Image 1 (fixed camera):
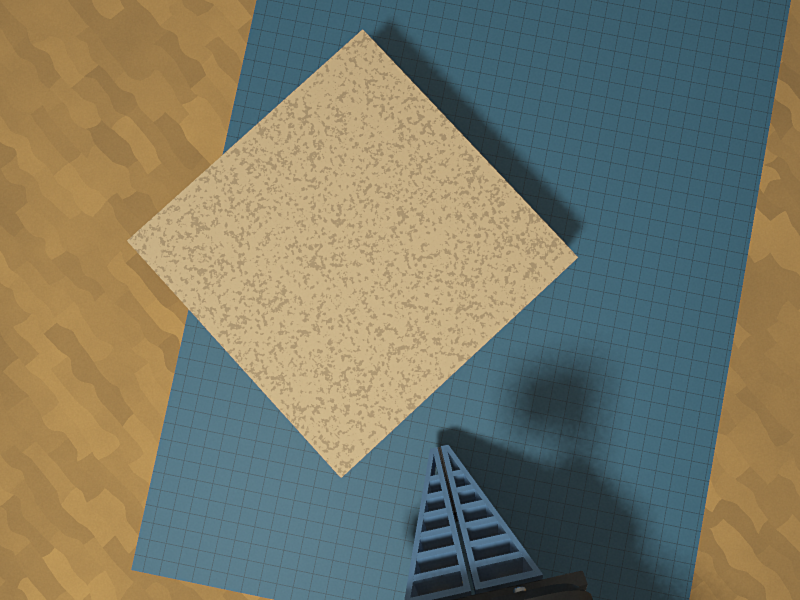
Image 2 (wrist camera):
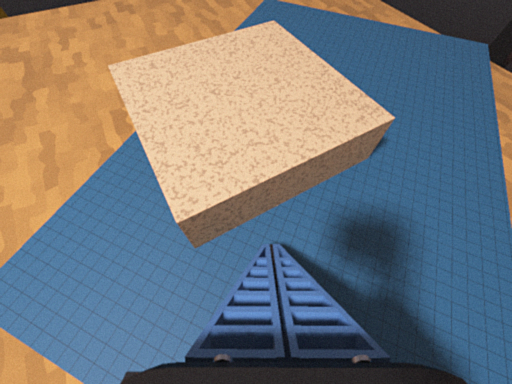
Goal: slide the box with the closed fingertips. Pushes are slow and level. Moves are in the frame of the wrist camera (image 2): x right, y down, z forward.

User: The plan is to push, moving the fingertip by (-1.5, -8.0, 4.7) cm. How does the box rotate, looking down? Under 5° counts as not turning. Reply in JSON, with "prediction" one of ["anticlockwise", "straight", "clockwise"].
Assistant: {"prediction": "straight"}

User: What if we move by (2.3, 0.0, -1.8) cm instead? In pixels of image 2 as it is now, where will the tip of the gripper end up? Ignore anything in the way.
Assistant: (319, 261)

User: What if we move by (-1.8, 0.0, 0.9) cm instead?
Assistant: (240, 248)

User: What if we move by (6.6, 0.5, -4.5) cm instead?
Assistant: (456, 298)

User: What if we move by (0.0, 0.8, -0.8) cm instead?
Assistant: (270, 271)
